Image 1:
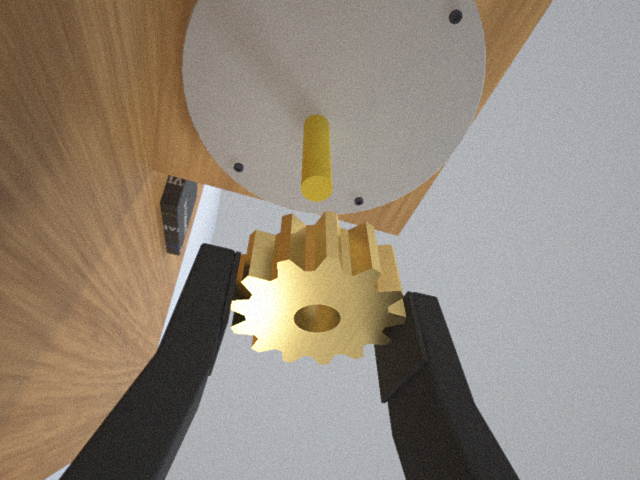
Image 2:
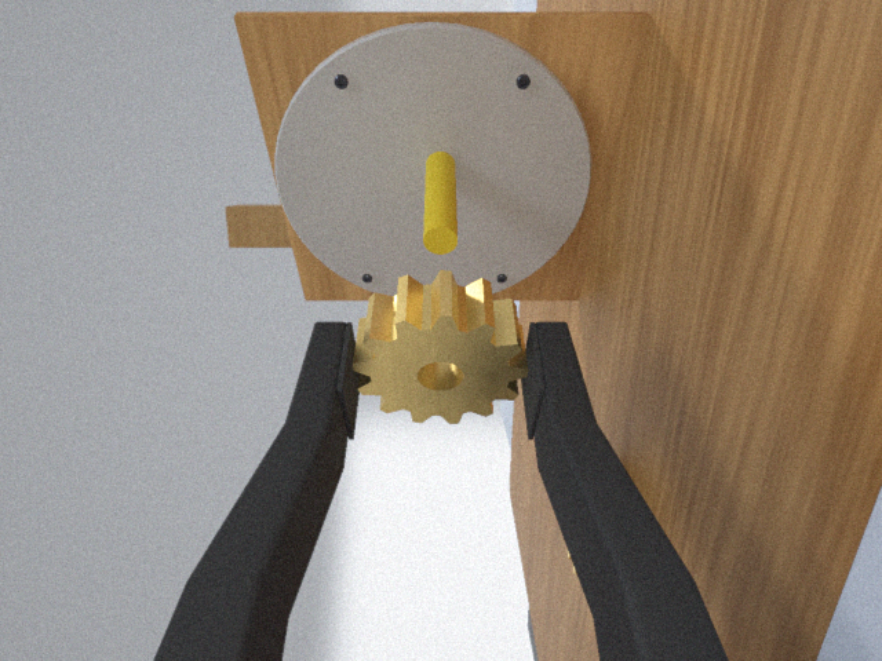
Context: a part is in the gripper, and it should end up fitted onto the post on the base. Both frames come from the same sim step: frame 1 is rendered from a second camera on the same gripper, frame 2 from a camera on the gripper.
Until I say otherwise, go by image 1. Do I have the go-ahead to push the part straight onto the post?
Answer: Yes. It's lined up and straight, so push it straight on.
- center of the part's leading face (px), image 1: (316, 272)
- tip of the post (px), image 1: (316, 189)
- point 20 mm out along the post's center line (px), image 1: (316, 227)
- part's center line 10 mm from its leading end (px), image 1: (317, 301)
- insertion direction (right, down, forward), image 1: [-0.01, -0.68, 0.73]
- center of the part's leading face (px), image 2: (440, 331)
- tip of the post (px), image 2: (440, 241)
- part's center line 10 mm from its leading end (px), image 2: (440, 360)
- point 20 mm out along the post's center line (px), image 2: (440, 283)
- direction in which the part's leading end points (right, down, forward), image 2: [0.00, -0.74, 0.68]
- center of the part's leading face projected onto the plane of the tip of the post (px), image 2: (440, 241)
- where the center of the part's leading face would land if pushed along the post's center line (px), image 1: (316, 189)
